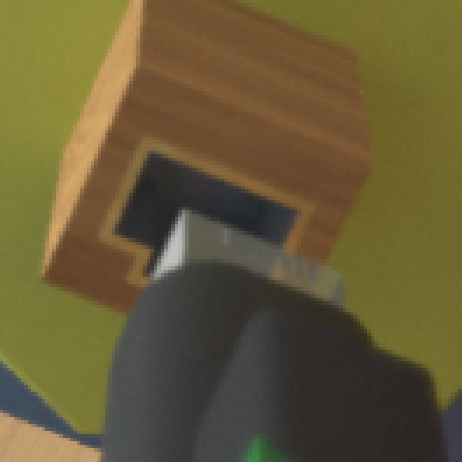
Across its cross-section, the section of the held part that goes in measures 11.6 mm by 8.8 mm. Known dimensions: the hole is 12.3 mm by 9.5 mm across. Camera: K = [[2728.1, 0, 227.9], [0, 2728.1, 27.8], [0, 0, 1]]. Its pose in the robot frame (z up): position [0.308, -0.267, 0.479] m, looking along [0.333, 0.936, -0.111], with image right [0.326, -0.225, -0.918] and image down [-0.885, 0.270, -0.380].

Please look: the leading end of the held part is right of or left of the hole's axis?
right

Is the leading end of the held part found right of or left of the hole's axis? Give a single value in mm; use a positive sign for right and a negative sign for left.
2.7

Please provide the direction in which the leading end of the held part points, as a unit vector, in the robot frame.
[0.57, 0.82, 0.00]

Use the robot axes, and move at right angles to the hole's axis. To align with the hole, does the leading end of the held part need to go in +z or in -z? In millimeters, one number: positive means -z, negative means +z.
-1.4

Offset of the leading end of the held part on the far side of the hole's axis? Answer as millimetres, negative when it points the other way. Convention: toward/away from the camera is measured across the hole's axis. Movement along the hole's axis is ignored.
-2.7

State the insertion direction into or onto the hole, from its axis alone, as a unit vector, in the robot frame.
[0.57, 0.82, 0.00]

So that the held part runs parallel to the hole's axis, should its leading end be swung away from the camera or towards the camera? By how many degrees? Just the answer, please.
0°

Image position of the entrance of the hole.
x=206, y=221

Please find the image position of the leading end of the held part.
x=244, y=281

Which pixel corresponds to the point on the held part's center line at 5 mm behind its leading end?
x=244, y=308

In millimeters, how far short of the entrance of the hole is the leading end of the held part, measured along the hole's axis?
18.8 mm

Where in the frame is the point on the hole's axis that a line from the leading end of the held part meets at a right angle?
x=204, y=317

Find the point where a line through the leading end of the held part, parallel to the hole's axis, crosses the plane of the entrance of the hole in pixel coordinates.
x=242, y=188
